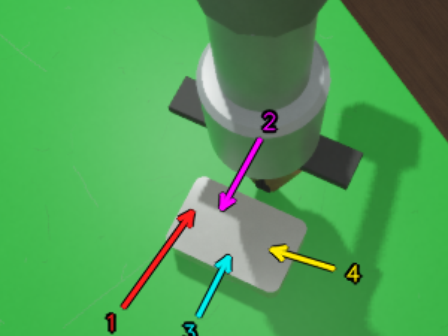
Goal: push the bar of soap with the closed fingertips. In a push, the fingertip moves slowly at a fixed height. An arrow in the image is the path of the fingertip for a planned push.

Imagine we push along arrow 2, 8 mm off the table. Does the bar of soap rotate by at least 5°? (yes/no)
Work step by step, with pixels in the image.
The push goes from (259, 140) to (222, 207).
In the image, it goes mostly down.
The center of mass is at (237, 238).
The push's line passes left of the center of mass.
Pushing down, left of the center of mass, turns it counterclockwise.
Answer: yes
